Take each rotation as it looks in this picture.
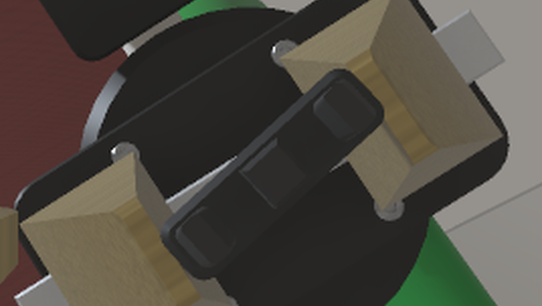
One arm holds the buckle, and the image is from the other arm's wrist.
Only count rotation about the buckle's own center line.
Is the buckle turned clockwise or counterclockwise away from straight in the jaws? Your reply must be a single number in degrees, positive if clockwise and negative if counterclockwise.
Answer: -10
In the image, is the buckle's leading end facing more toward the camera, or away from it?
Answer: Toward
